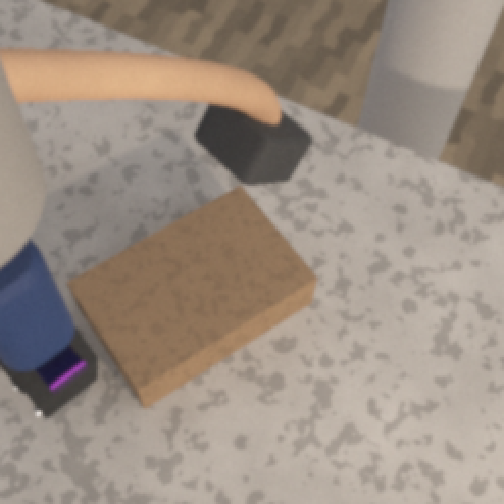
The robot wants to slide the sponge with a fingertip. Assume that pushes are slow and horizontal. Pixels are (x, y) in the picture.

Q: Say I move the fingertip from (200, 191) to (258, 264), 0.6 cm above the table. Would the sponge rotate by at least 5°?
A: Yes
